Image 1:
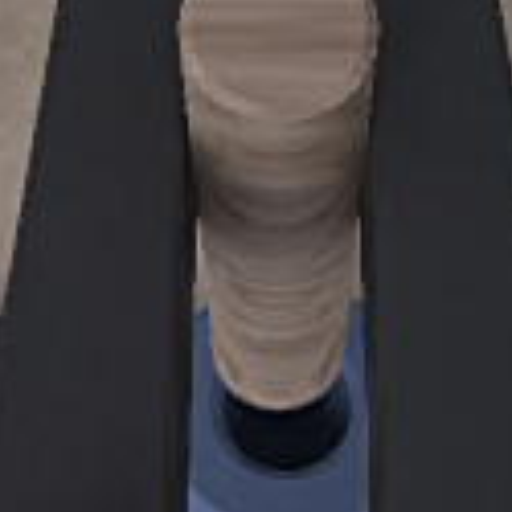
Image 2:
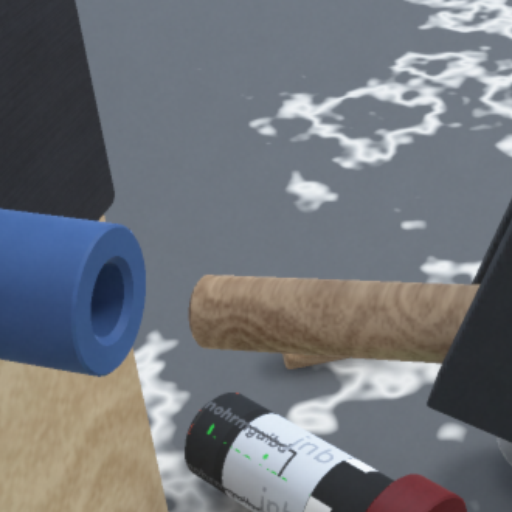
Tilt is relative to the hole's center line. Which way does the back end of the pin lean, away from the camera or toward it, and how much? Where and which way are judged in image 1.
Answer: Toward the camera, 6 degrees.
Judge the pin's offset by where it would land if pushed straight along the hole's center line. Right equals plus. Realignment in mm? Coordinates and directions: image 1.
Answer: 0.7 mm
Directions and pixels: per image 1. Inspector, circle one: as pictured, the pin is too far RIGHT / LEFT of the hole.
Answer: Left
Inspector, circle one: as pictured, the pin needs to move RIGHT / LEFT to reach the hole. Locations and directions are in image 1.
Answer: Right
